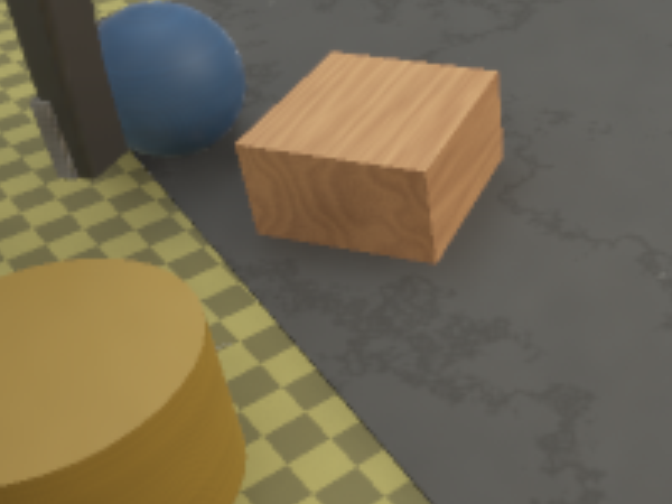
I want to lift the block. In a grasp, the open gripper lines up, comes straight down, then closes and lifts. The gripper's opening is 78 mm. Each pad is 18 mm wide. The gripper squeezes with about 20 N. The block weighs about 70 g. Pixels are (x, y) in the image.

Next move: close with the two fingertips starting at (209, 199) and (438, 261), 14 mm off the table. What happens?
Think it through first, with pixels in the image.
Way in: clear.
The fingers overlap it by 18 mm from their tips.
They meet a corner or a slope.
That's too steep for friction to hold.
Answer: It slips out as the fingers close.
